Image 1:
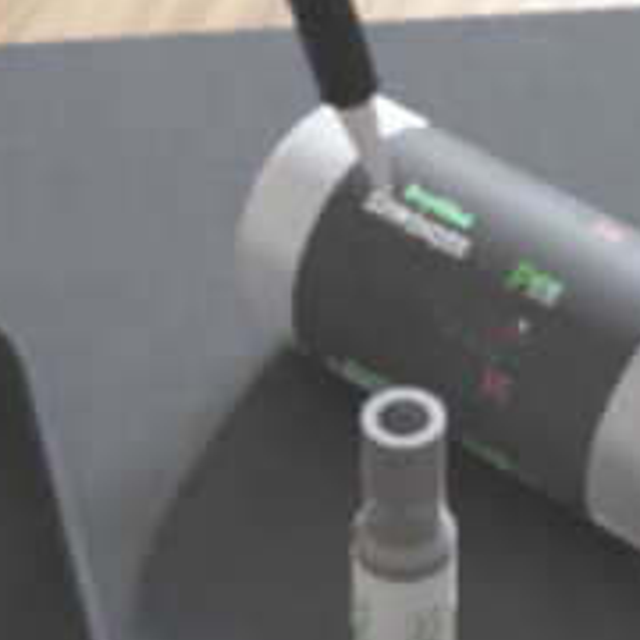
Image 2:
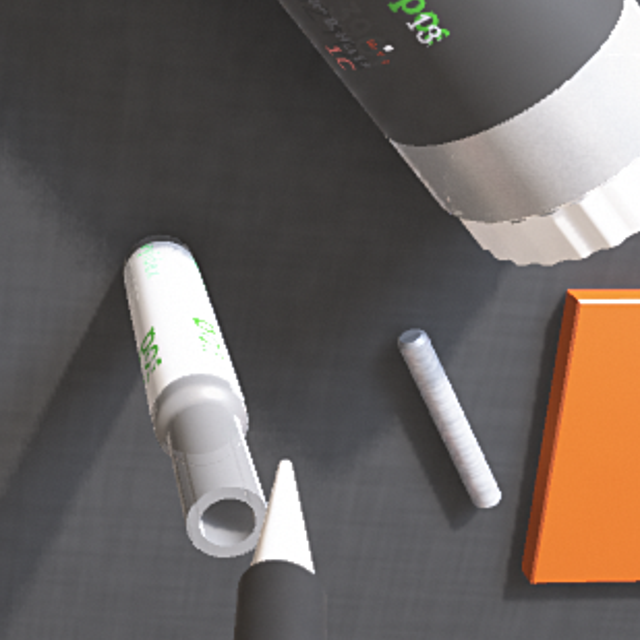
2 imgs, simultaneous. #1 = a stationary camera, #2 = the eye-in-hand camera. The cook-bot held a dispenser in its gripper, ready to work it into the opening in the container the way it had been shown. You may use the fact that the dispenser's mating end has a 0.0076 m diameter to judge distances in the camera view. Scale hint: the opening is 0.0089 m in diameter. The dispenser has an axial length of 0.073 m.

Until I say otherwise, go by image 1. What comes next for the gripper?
Tilt the dispenser's tail end 14° right and 3° farther from the camera, pivoting on its tip. Shift the dispenser 2 mm right and 27 mm closer to the camera. Then push it straight in.
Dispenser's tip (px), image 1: (387, 198)
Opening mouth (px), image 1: (403, 417)
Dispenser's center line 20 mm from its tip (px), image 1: (355, 105)
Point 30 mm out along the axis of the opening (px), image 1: (403, 276)
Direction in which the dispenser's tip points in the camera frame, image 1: [0.28, 0.59, 0.75]
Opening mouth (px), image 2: (228, 522)
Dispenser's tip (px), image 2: (285, 465)
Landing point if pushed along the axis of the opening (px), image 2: (250, 372)
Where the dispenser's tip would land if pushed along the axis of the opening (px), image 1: (388, 305)
